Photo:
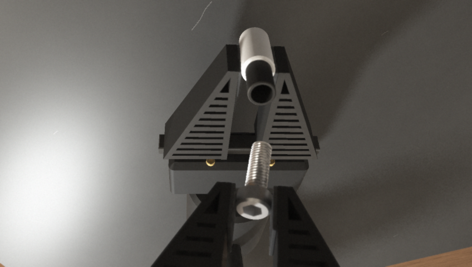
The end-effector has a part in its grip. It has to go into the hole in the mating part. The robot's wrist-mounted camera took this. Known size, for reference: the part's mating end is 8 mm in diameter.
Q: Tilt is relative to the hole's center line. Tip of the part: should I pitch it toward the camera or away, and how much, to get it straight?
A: Away, 5°
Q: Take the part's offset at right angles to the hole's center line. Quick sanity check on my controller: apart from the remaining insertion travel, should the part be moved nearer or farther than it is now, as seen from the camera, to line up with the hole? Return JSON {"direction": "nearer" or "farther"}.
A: {"direction": "nearer"}
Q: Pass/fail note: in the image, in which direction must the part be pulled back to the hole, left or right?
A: Right
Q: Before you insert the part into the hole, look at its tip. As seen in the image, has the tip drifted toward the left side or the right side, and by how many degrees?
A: The right side, 12 degrees
